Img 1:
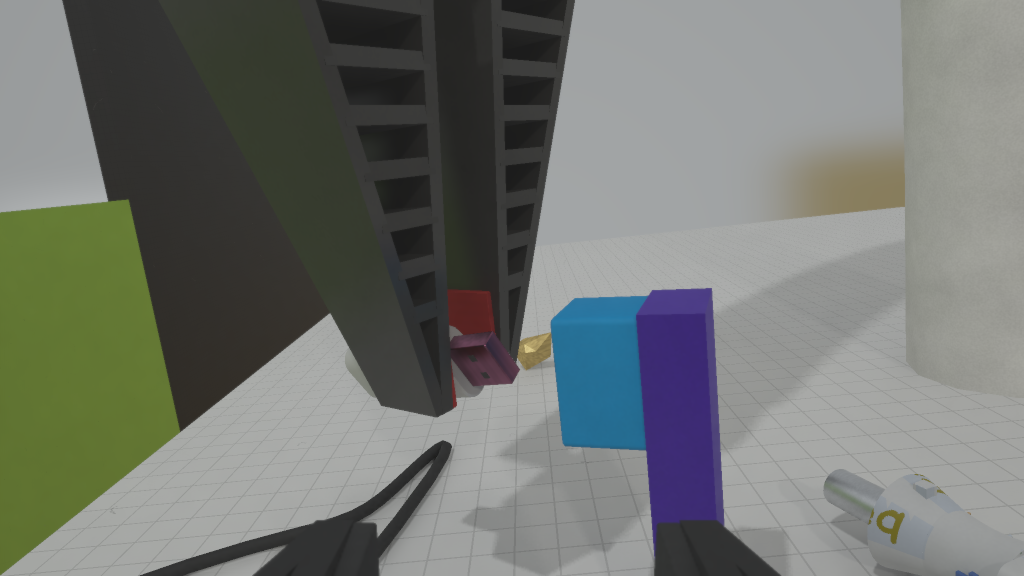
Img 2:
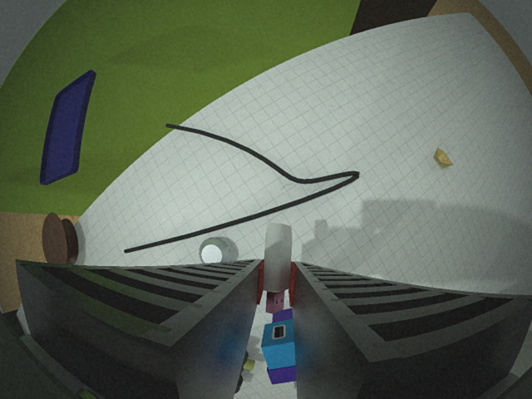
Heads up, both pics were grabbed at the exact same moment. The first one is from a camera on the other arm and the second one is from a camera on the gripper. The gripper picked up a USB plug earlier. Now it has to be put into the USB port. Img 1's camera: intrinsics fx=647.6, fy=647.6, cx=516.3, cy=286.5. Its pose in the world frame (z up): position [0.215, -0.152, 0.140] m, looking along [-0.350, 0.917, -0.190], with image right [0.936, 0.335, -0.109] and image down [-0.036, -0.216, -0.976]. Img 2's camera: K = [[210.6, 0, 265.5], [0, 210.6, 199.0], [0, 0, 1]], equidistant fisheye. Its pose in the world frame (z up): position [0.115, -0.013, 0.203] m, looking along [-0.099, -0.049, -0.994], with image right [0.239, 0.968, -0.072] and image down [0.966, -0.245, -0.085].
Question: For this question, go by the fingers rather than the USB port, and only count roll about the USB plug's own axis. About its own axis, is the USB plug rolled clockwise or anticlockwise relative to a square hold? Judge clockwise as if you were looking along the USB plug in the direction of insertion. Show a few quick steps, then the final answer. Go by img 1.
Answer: Across its leading end, its midline runs from [488, 337] to [516, 376]
Square in the fingers, that would run from [496, 330] to [510, 384]
So it's rolled about 28° clockwise
Final answer: Clockwise

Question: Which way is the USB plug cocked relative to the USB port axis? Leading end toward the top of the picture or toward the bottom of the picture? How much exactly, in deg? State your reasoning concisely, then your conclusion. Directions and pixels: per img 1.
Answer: Leading end at [503, 357]
10 mm back along its center line: [469, 360]
If it were straight, that would be at [461, 357]
The difference has a component of 3.2 px toward the bottom of the picture
At about 4.53 px/mm, that's 3.2 / 4.53 = 0.7 mm
Its back end leans asin(0.7 / 10) = 4° that way, so its leading end points toward the top of the picture
Final answer: 4 degrees up

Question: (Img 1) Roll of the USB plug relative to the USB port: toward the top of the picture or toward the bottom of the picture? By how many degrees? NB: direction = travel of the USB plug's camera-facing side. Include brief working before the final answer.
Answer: Across its leading end, its midline runs from [488, 337] to [516, 376]
Matched to the USB port, that would run from [495, 331] to [510, 384]
So it's rolled about 27° toward the bottom of the picture
Final answer: 27 degrees down

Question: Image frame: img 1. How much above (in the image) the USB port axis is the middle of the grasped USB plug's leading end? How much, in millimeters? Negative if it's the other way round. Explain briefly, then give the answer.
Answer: Leading end at [503, 357], USB port at [568, 369]
Gap along the axis ≈ 14.7 mm
Pushed straight in, it lands at [569, 357]
Its miss has a component of 11.4 px toward the top of the picture
Scale that way ≈ 4.88 px/mm
Offset = 11.4 / 4.88 = 2.3 mm
Final answer: 2.3

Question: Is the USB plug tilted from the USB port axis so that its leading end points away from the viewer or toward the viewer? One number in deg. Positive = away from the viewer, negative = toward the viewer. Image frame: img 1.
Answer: -19

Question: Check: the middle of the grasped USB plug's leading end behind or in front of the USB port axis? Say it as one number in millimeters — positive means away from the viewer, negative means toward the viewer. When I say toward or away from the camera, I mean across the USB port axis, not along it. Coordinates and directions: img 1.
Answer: 0.4

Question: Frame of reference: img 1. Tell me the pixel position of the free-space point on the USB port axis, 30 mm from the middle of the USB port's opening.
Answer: [438, 368]

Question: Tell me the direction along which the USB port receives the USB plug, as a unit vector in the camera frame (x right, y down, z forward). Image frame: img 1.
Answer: [0.94, -0.04, -0.35]

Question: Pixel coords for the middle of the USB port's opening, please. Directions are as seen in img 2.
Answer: [279, 331]

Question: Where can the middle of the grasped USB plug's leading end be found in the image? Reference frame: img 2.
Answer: [274, 310]

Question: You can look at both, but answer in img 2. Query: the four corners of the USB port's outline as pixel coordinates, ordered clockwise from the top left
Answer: [274, 327], [283, 325], [283, 336], [274, 338]

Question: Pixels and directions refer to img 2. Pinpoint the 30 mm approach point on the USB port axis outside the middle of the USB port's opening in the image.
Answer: [266, 284]

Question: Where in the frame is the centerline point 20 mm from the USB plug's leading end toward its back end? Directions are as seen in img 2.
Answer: [277, 274]

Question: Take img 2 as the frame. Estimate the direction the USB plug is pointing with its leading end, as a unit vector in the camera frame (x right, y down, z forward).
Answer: [-0.06, 0.97, -0.25]

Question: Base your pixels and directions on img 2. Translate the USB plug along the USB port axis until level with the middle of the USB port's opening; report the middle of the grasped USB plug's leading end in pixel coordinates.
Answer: [280, 333]
